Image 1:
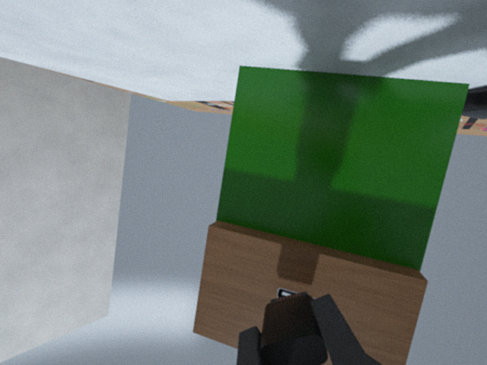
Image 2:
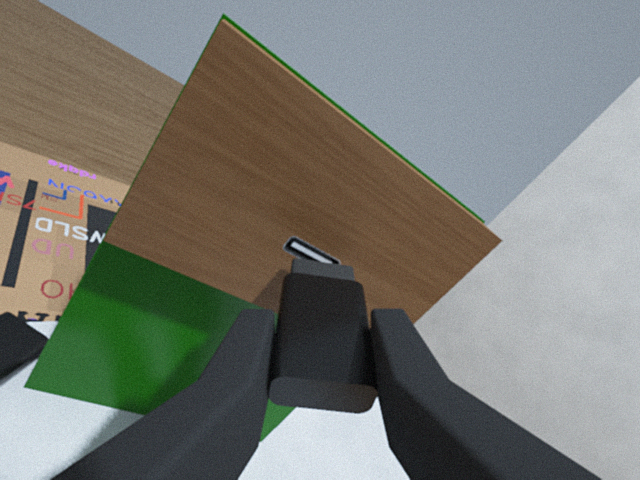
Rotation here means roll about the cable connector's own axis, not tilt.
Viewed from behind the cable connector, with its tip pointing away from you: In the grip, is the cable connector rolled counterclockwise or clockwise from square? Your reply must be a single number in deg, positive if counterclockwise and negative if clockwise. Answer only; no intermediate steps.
-11

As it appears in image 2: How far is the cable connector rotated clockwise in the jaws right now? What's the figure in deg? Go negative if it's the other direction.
+11
